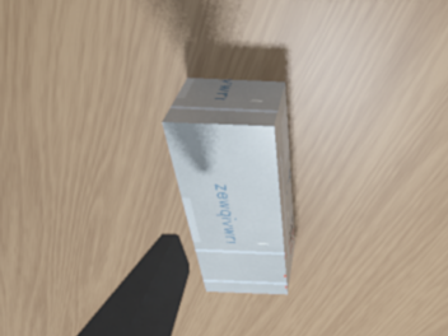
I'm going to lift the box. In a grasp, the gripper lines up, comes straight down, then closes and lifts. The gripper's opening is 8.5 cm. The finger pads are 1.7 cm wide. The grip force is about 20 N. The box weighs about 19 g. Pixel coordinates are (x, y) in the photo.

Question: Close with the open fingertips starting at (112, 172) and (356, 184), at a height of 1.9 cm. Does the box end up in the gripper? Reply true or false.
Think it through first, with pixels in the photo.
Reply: Way in: clear.
The fingers overlap it by 0.6 cm from their tips.
Width at the pads: 3.3 cm
Once gripped, the pads press on it head-on.
Weight: about 19 g
Center of mass: (242, 196), 1.5 cm horizontally from the middle of where it's gripped
The pads can hold that.
Answer: true
